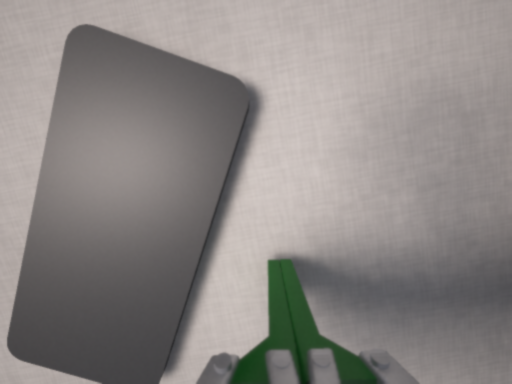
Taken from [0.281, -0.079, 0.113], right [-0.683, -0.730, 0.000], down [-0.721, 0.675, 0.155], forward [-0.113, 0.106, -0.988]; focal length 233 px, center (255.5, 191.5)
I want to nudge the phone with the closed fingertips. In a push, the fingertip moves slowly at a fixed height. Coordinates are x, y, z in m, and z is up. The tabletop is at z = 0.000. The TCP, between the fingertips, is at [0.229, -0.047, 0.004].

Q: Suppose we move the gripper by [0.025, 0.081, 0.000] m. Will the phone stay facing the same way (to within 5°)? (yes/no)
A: no

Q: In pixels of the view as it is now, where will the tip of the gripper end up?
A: [133, 341]

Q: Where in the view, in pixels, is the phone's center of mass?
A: [123, 229]

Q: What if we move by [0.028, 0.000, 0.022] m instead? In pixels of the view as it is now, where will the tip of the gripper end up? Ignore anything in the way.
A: [237, 257]
